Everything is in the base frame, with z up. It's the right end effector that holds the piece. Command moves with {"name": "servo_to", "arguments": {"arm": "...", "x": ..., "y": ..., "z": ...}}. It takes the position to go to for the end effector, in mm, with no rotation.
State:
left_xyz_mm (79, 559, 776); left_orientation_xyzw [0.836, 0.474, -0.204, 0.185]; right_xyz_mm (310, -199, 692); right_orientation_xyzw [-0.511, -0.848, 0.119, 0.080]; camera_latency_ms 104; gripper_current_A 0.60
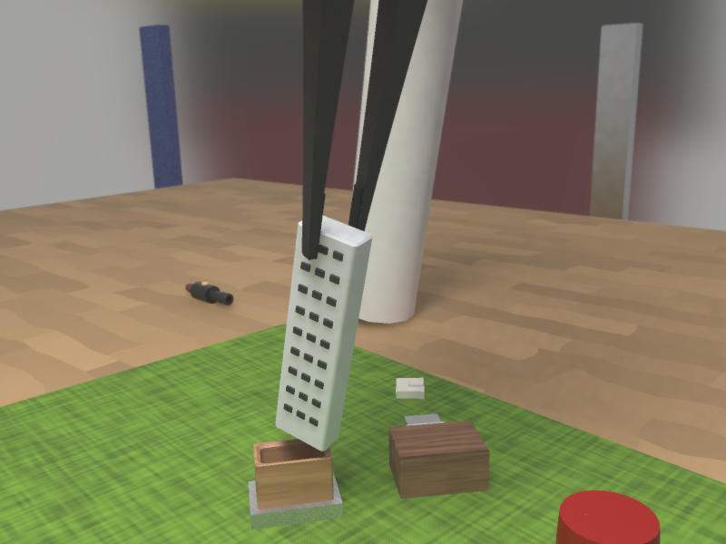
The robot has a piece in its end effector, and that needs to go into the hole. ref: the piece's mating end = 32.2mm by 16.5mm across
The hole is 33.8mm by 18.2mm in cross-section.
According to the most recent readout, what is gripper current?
0.60 A

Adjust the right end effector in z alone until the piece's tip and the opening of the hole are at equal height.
{"name": "servo_to", "arguments": {"arm": "right", "x": 310, "y": -199, "z": 682}}
